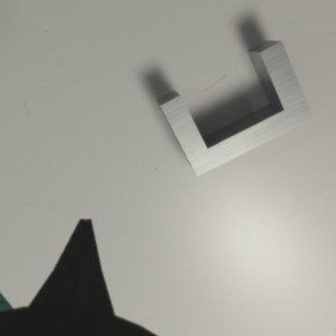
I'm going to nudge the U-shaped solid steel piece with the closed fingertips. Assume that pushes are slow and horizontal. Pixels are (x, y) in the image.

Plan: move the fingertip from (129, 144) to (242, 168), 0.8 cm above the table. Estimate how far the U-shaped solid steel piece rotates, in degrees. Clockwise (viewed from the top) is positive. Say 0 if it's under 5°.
-32
